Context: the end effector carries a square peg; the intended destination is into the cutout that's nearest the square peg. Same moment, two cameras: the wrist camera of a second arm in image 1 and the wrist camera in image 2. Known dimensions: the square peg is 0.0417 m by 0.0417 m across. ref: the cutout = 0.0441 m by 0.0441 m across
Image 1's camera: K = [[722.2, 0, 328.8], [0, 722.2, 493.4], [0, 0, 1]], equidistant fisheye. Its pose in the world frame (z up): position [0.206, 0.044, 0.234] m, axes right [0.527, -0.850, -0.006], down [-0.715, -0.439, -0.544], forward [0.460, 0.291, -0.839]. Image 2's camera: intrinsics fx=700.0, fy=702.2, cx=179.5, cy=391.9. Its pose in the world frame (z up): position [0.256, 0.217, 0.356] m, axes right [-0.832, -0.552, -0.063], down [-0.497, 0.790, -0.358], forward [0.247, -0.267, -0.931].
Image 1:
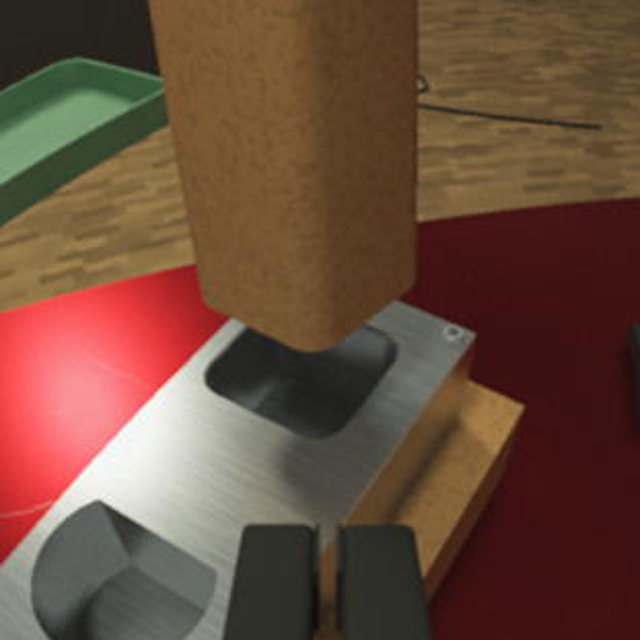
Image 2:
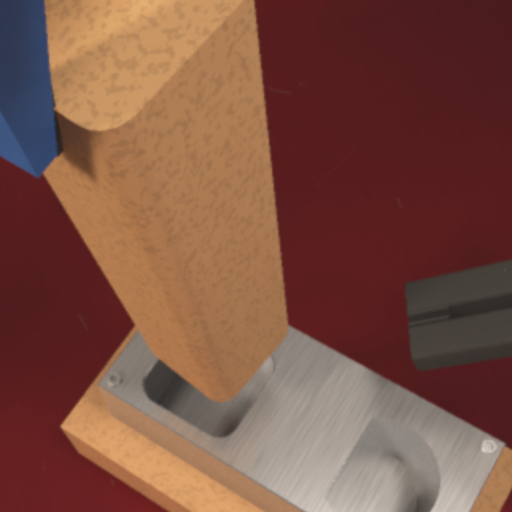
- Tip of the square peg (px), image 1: (308, 285)
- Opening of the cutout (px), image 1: (302, 361)
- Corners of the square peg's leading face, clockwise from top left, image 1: (191, 298), (302, 229), (426, 276), (316, 360)
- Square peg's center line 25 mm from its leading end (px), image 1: (301, 196)
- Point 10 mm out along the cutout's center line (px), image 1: (301, 336)
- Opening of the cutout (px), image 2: (208, 374)
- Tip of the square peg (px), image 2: (217, 335)
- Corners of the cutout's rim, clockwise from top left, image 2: (193, 309), (281, 359), (225, 444), (135, 389)
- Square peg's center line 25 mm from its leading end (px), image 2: (207, 307)
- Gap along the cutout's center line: 3.17 cm
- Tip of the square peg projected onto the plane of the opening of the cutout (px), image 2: (218, 368)
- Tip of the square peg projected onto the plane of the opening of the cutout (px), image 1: (311, 371)
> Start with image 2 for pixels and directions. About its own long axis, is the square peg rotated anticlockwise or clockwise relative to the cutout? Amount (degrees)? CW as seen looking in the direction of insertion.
Clockwise, 8°
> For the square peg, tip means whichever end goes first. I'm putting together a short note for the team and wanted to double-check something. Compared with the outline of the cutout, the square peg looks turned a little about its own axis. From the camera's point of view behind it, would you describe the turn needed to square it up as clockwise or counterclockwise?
Counterclockwise
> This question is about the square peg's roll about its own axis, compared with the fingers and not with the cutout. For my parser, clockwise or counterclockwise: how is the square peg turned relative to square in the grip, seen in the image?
clockwise
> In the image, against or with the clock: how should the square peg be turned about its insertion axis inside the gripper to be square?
against the clock
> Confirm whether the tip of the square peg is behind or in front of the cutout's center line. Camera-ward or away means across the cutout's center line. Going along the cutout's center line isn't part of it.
Behind
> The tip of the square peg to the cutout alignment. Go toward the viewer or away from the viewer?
Toward
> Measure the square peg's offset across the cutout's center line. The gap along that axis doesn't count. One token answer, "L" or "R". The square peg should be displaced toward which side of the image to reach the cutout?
L
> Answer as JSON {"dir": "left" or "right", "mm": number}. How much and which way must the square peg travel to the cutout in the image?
{"dir": "left", "mm": 4.3}
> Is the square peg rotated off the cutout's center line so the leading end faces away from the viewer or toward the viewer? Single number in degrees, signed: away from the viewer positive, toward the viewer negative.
+2
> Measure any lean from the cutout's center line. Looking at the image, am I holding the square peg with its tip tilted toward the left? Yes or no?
No
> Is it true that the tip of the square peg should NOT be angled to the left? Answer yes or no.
no
